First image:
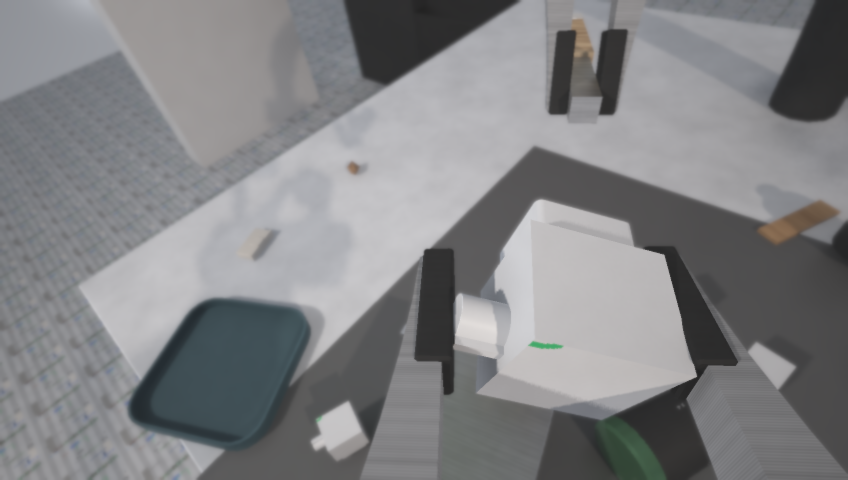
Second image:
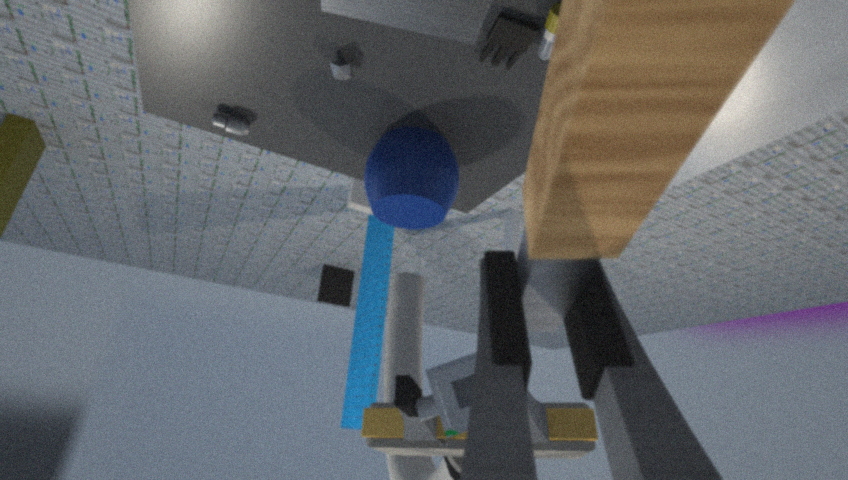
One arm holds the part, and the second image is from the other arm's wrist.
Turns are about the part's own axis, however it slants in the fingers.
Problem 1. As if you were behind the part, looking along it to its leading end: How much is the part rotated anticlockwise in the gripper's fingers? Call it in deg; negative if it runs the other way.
-18.3
